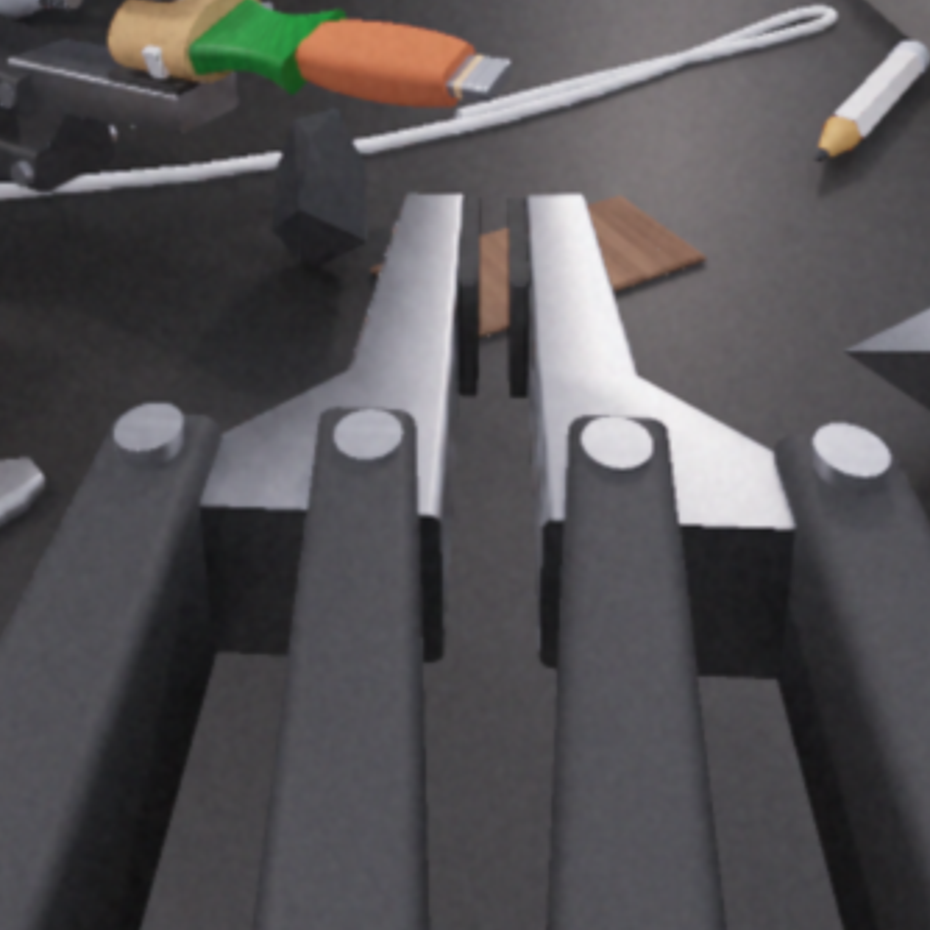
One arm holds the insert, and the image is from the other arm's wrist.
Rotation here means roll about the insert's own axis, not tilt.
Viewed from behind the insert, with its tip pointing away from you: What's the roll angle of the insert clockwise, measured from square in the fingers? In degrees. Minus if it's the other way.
17
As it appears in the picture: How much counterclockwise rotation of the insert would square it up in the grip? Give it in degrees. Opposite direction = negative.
-17
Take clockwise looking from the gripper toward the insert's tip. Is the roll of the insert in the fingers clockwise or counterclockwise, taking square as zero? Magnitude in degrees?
Clockwise, 17°
